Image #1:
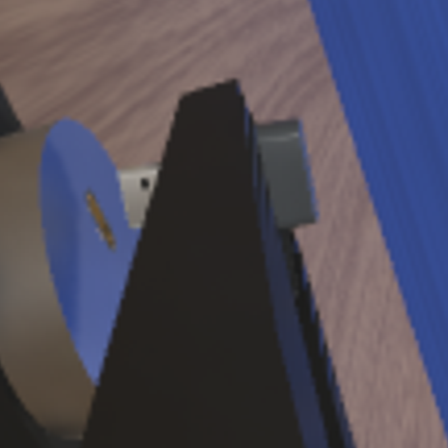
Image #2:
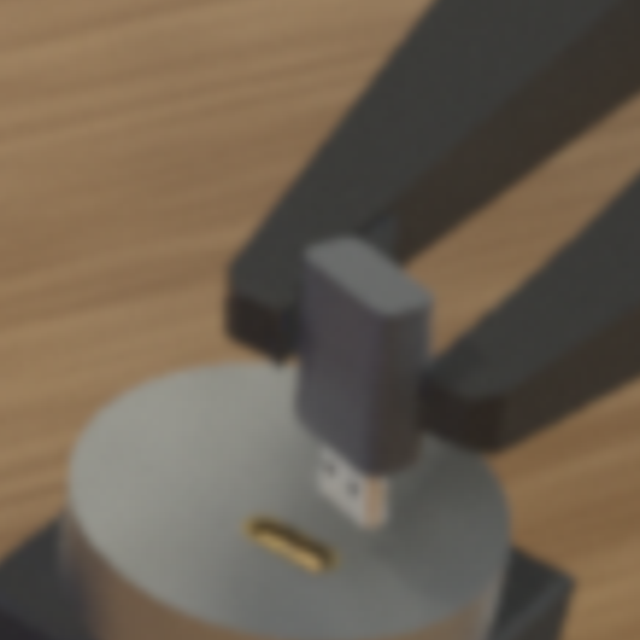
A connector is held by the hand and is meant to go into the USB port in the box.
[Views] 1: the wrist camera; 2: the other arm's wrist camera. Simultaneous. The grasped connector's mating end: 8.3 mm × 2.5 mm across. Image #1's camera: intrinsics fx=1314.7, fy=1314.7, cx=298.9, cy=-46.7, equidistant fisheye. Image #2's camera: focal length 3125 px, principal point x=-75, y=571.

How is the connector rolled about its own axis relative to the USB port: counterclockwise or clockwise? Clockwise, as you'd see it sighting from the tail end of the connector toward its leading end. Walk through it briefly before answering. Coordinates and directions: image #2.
Across its leading end, its midline runs from x=339, y=508 to x=362, y=501
Matched to the USB port, that would run from x=343, y=511 to x=358, y=499
So it's rolled about 24° clockwise
Final answer: clockwise
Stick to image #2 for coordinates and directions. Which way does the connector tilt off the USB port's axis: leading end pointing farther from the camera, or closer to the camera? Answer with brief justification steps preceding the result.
If it were straight, the connector would be seen about 52° from end-on
It's seen about 57° from end-on
Its tail end leans 57 - 52 = 5° farther from the camera, so its leading end points closer to the camera
Final answer: closer
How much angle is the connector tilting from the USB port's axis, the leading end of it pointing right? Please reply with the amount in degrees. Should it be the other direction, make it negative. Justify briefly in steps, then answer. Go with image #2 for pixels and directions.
Leading end at x=351, y=505
20 mm back along its center line: x=365, y=317
If it were straight, that would be at x=387, y=329
The difference has a component of 23.8 px left
At about 11.52 px/mm, that's 23.8 / 11.52 = 2.1 mm
Its tail end leans asin(2.1 / 20) = 6° that way, so its leading end points right
Final answer: 6
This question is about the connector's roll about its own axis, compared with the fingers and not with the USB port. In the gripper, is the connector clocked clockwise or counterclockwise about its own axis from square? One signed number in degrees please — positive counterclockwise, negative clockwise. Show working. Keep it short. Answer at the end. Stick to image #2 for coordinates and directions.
Across its leading end, its midline runs from x=339, y=508 to x=362, y=501
Square in the fingers, that would run from x=343, y=511 to x=358, y=499
So it's rolled about 23° clockwise
Final answer: -23
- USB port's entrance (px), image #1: x=100, y=220
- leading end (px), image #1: x=124, y=199
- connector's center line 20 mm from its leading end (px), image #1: x=275, y=175
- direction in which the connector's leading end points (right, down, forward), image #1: [-0.98, 0.18, 0.08]
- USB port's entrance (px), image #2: x=290, y=543
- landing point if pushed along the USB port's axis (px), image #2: x=341, y=550
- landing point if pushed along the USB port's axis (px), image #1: x=86, y=209
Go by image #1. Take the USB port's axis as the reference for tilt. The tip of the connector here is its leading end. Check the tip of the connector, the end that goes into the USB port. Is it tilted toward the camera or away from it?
Toward the camera
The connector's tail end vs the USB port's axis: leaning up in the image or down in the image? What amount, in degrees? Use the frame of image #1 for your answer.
down, 7 degrees
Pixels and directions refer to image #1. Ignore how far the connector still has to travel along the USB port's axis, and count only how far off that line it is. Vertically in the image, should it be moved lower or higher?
Lower
